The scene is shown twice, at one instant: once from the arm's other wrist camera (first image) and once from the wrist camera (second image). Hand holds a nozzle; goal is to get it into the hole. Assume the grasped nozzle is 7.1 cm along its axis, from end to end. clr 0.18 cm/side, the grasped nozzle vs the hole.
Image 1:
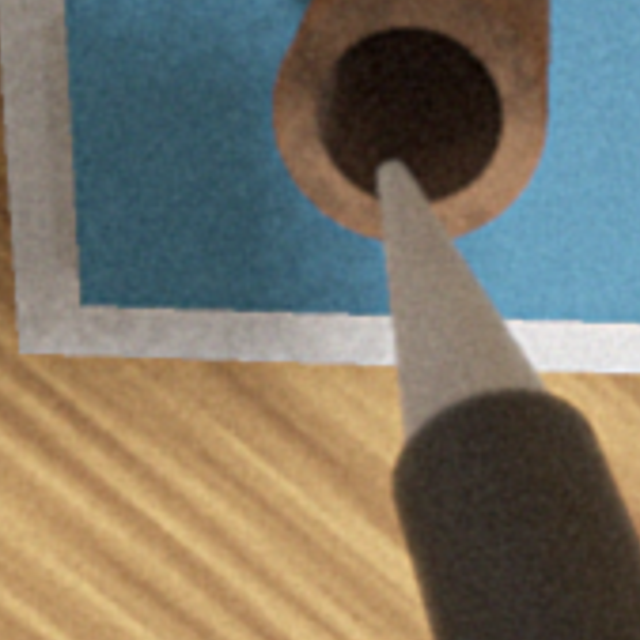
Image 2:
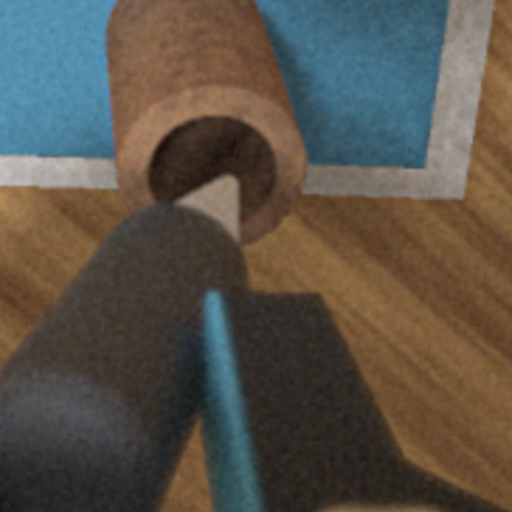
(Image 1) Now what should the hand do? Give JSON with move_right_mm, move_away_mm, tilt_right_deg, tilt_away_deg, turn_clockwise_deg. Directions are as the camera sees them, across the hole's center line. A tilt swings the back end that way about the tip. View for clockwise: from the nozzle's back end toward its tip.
{"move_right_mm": 0.2, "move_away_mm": -2.3, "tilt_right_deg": -18, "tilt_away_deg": -11, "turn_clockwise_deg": 0}
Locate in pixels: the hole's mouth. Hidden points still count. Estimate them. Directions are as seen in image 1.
(409, 117)
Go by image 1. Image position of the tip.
(392, 174)
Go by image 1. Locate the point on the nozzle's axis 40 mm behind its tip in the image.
(531, 571)
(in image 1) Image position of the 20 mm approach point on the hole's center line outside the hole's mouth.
(387, 209)
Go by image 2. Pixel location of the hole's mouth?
(212, 173)
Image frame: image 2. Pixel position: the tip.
(227, 185)
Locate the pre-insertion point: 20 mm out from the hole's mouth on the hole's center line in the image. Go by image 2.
(234, 278)
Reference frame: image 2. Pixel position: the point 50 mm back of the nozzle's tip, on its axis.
(125, 356)
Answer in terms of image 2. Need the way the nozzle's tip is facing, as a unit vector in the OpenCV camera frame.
[0.24, -0.12, 0.96]
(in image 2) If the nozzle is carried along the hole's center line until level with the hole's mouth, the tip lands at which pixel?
(221, 154)
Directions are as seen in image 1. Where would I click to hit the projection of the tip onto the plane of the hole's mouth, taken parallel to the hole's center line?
(399, 146)
